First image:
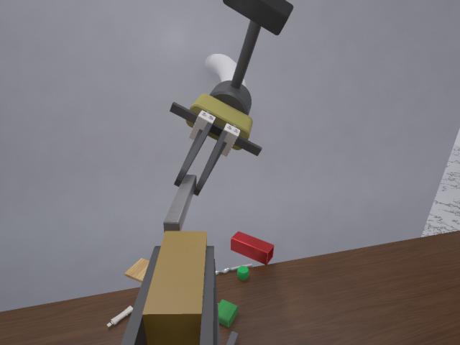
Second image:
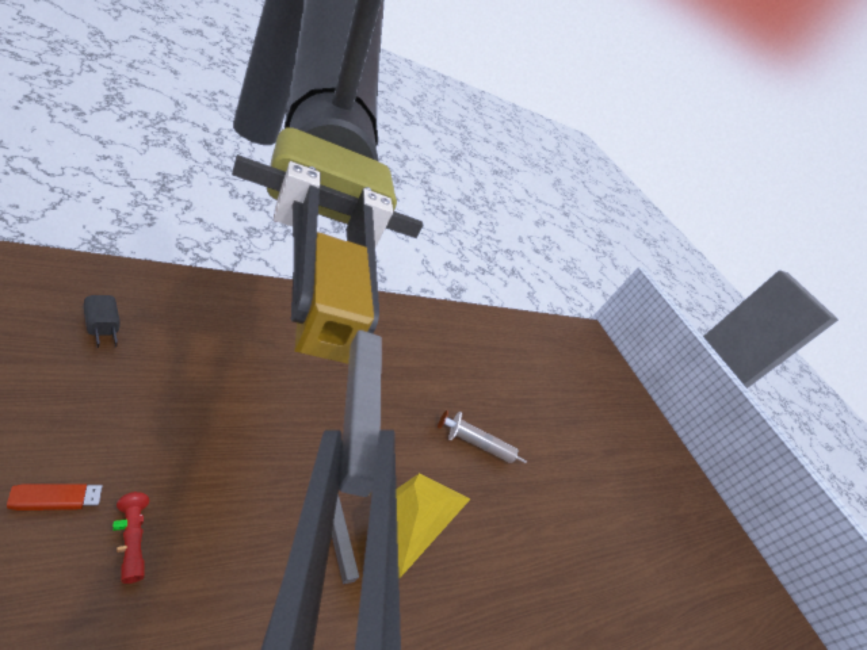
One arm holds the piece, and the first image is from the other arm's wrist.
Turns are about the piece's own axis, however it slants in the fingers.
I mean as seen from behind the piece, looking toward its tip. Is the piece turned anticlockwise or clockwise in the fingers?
Clockwise
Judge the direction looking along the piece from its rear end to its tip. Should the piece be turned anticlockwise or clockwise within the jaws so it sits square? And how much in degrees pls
25 degrees anticlockwise
